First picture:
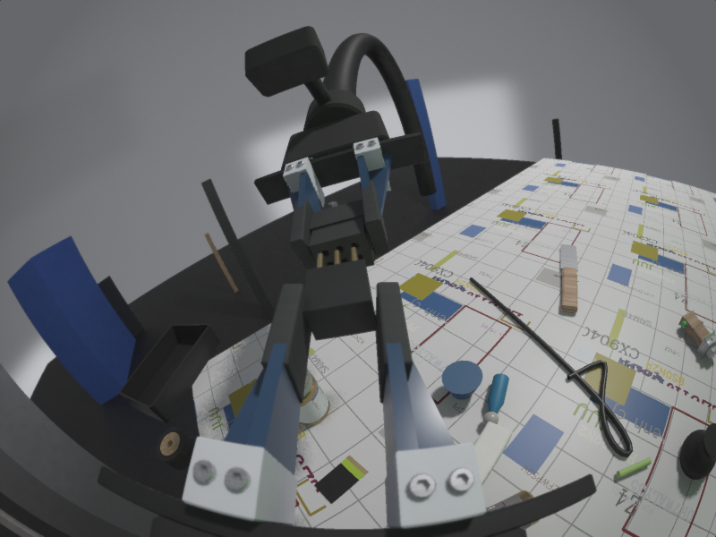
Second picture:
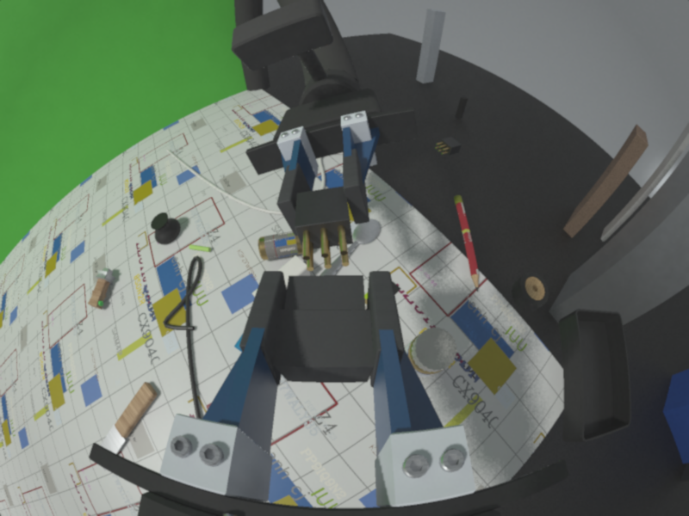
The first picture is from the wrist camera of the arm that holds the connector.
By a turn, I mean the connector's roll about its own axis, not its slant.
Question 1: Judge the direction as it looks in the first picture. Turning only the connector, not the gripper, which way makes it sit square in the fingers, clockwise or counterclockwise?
clockwise
